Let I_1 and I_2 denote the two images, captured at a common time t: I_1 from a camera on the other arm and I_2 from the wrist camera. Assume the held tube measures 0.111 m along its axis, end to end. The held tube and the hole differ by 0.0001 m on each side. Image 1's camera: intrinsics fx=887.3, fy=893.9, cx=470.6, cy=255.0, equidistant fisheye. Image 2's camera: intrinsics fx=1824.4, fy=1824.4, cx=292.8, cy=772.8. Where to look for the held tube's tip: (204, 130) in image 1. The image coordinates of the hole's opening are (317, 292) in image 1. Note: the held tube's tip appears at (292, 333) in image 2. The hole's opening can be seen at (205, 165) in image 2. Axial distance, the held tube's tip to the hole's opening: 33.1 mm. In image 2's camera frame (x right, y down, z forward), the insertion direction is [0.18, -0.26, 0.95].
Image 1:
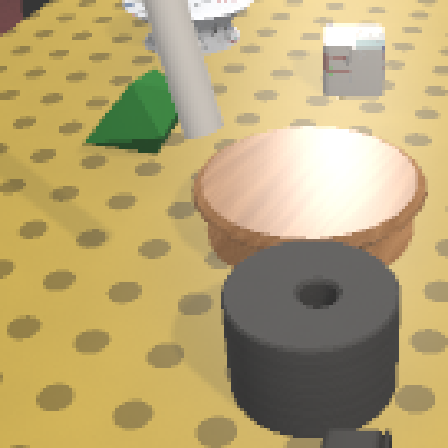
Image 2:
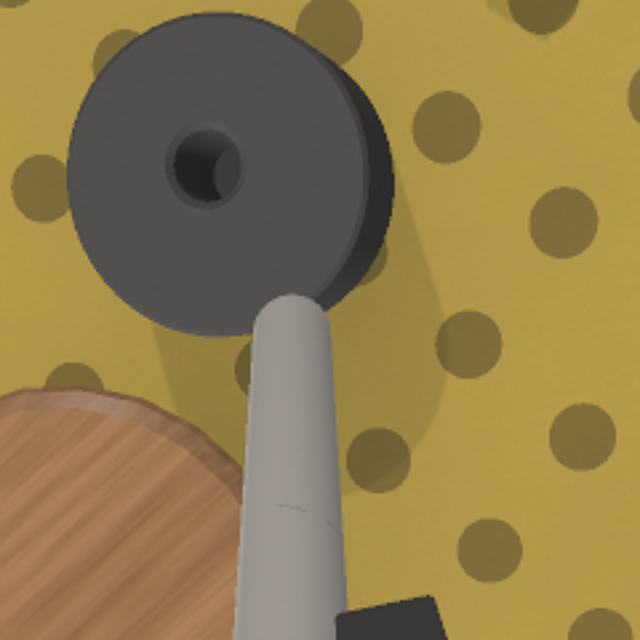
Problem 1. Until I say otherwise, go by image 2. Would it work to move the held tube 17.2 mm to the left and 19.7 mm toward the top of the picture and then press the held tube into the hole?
Not yet. Swing the held tube's back end 10° to the left and 15° toward the top of the picture, pivoting on its leading end. Then make that move, and slide it straight in.
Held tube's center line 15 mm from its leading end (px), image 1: (182, 62)
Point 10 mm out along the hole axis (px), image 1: (317, 254)
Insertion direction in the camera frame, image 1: [-0.09, 0.81, 0.57]
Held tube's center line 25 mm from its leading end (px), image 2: (292, 407)
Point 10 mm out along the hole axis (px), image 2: (187, 160)
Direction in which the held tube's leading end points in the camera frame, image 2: [0.00, -0.50, 0.87]
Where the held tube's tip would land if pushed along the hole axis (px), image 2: (339, 326)
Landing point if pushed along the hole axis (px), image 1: (215, 261)
